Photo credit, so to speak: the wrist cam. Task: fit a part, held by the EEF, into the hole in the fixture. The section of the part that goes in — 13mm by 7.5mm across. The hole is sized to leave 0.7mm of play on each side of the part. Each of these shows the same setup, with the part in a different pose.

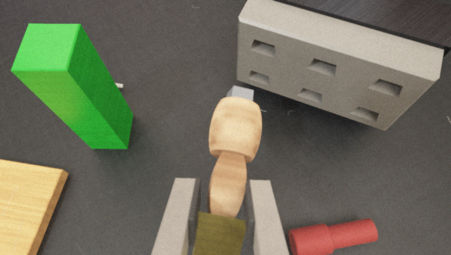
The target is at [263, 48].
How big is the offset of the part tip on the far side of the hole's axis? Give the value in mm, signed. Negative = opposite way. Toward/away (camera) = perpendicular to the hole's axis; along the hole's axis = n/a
-1.8
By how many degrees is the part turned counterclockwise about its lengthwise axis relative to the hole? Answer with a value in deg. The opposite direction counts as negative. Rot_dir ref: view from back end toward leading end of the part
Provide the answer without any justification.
-11

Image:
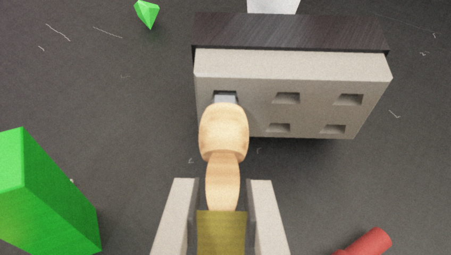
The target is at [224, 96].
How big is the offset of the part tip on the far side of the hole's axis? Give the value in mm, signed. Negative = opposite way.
0.0
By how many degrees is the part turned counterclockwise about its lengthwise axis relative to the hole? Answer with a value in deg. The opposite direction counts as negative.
0
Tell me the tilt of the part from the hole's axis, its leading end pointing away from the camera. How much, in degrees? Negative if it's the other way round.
0

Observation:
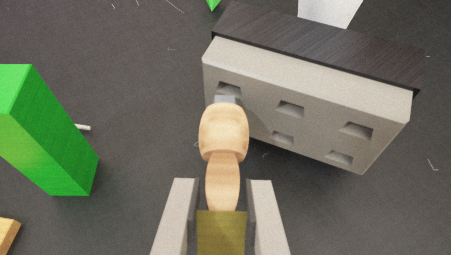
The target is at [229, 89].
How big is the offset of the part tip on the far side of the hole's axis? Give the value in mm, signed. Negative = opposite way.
+3.3
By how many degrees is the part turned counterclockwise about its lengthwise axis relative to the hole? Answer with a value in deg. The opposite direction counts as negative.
-1
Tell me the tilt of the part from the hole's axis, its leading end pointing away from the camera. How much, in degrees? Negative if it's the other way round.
+8

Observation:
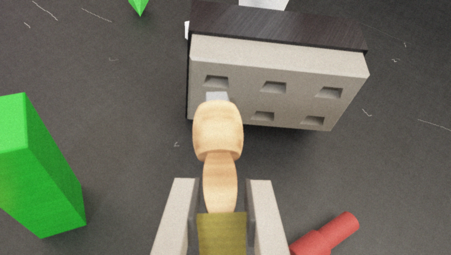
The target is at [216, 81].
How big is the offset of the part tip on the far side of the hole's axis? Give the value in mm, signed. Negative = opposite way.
-5.7
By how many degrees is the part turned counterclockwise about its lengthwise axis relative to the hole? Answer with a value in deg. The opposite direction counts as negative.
+6
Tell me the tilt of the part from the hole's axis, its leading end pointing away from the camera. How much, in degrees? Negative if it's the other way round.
-3

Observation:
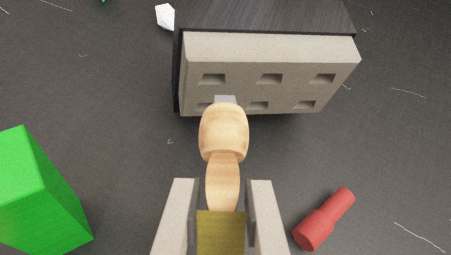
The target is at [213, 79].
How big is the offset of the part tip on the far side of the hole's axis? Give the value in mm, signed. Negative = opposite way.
+0.7
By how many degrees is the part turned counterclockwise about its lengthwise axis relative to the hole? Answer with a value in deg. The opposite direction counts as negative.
+9
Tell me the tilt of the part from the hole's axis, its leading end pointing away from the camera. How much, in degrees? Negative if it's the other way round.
+7

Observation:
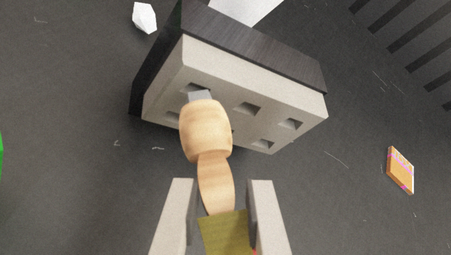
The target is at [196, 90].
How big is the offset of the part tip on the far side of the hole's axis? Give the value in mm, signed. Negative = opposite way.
-1.5
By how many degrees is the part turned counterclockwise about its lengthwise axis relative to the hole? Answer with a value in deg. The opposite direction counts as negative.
+31
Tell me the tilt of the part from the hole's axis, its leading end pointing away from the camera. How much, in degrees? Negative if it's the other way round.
-4

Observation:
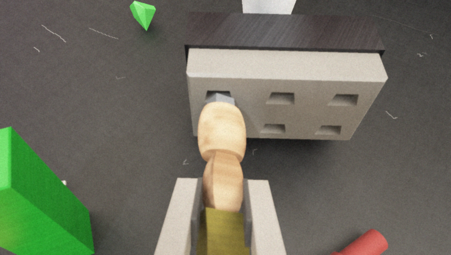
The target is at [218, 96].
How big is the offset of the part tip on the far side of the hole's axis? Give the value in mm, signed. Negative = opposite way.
+1.1
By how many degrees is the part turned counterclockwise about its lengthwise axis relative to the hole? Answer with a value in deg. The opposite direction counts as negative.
-25
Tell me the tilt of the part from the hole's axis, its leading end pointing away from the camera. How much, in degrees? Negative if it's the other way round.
0

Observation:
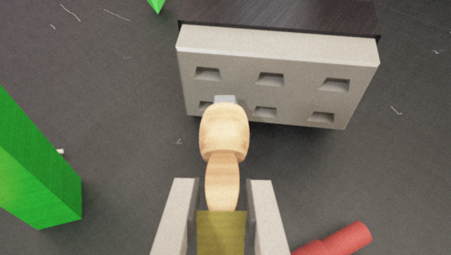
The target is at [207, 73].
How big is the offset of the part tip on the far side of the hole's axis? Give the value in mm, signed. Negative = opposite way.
+5.4
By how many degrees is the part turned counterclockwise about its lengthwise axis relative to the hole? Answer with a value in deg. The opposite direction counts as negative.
+2
